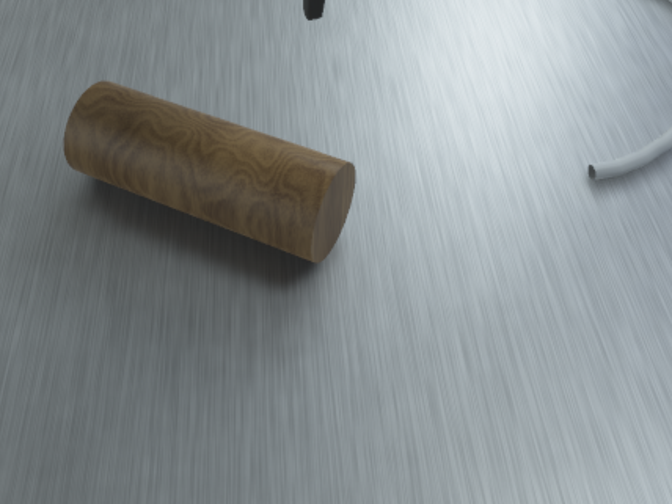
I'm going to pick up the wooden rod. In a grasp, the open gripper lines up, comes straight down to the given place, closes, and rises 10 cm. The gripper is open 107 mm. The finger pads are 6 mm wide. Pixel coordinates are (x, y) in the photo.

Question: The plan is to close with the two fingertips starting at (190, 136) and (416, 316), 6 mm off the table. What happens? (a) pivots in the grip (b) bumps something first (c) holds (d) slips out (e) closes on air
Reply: b
